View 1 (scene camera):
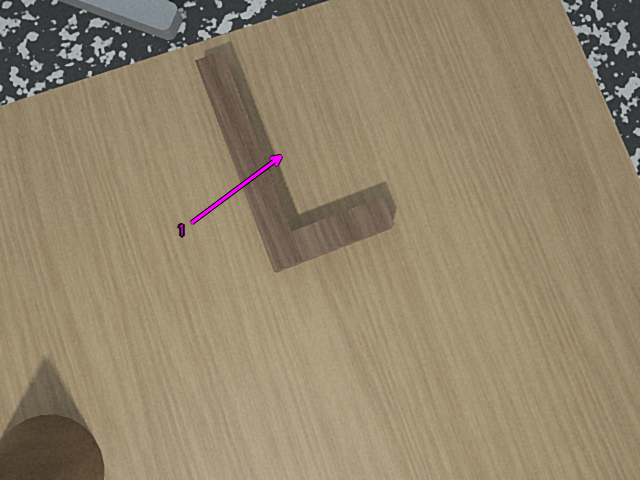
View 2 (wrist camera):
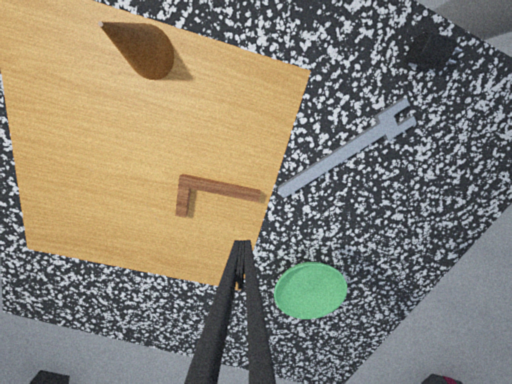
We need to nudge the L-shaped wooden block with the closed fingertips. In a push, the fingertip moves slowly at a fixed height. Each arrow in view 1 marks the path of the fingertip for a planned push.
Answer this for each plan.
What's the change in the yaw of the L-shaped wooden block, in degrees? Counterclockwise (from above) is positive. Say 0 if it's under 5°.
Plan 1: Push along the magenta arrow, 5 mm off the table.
-17
